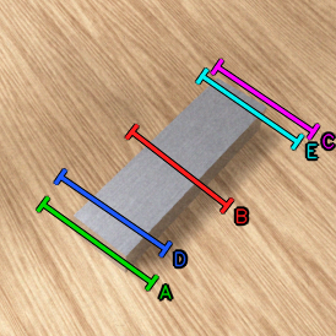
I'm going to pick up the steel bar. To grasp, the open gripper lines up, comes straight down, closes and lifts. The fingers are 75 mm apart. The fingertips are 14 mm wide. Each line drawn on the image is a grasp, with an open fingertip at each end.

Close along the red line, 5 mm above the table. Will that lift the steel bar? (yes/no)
yes
